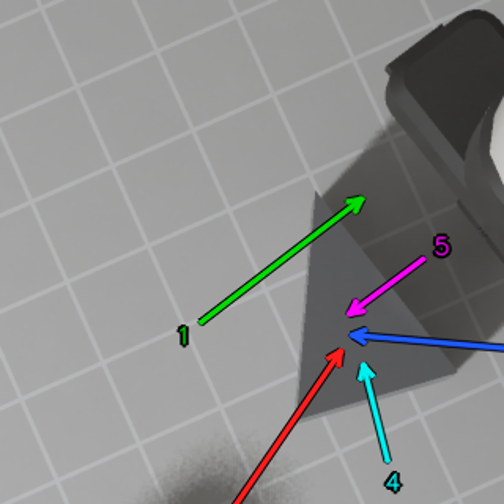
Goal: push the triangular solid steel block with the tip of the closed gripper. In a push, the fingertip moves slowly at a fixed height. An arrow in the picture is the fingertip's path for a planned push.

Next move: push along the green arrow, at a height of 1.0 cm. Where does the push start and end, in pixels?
From (201, 322) to (361, 198)

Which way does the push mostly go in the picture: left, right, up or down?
right

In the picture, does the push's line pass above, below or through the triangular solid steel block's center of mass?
Above it

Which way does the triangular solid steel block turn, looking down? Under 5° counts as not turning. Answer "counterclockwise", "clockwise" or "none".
clockwise
